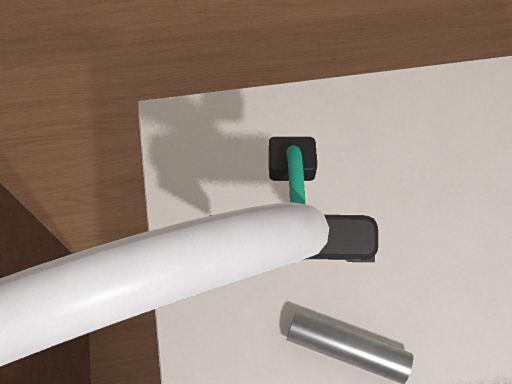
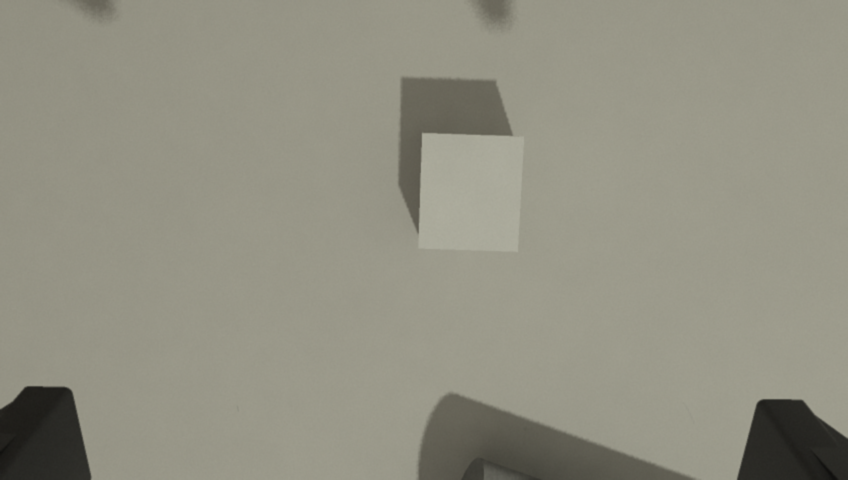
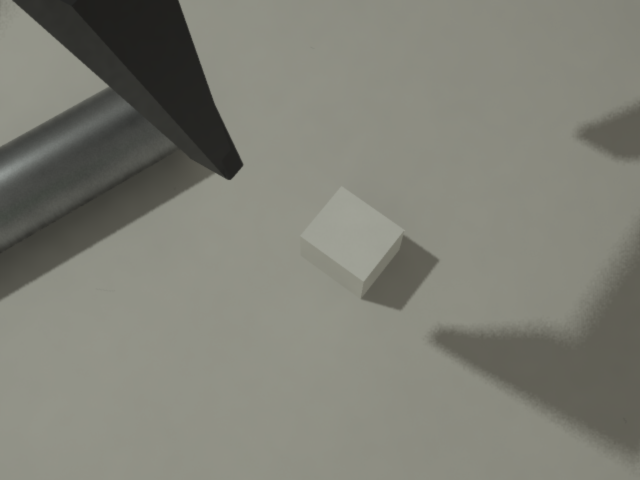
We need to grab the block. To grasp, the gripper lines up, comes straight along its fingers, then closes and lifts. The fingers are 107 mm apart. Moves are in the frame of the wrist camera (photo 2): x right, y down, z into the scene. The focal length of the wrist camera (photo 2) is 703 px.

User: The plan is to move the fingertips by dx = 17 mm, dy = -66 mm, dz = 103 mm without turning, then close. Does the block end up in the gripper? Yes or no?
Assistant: Yes

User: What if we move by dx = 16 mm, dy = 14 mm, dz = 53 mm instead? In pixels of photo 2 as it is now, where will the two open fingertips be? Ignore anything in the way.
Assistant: (261, 432) and (711, 440)

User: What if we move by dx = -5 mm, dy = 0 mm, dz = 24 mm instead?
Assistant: (115, 400) and (660, 409)
